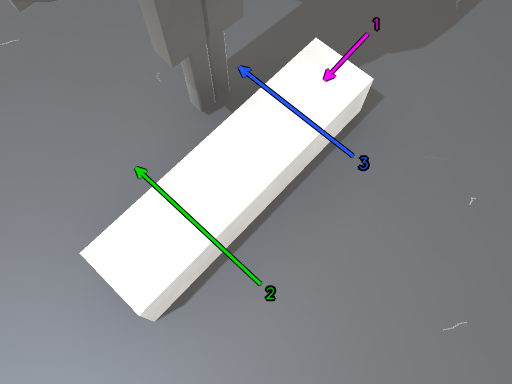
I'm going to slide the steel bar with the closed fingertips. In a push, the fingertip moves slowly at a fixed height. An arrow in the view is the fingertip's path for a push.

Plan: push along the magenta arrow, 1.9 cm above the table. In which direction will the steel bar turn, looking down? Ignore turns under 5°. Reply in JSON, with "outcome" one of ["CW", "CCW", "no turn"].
{"outcome": "no turn"}
